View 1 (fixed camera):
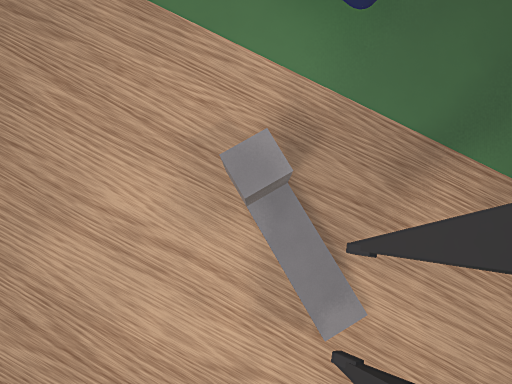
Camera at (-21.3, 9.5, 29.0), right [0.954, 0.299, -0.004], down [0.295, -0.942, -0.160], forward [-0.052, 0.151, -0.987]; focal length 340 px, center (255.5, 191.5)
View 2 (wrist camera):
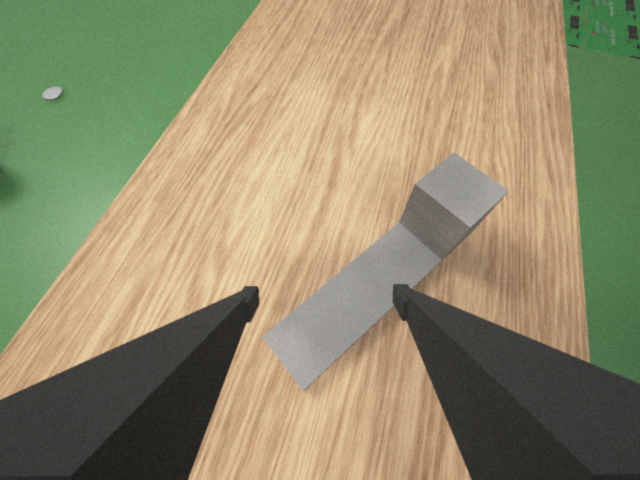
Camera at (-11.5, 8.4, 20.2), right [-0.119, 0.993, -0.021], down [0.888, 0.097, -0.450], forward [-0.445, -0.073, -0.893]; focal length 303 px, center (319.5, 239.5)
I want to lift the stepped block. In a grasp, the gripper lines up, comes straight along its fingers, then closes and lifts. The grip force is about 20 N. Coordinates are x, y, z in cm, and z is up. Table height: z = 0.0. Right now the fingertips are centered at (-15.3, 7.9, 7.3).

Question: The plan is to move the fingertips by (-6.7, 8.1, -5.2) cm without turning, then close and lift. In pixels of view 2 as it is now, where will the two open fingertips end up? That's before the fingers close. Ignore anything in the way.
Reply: (414, 233) and (501, 232)

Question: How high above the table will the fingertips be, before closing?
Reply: 2.1 cm

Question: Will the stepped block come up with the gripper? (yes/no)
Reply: no
